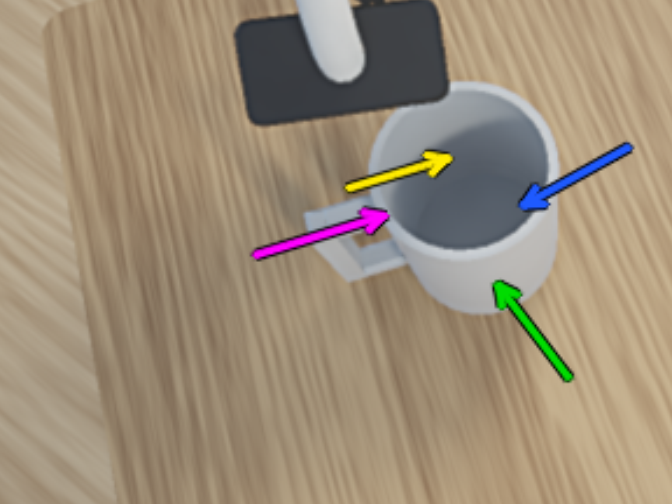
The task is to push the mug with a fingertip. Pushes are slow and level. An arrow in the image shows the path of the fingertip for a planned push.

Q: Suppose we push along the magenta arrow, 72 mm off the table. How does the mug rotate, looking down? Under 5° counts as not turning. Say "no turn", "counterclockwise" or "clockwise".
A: no turn
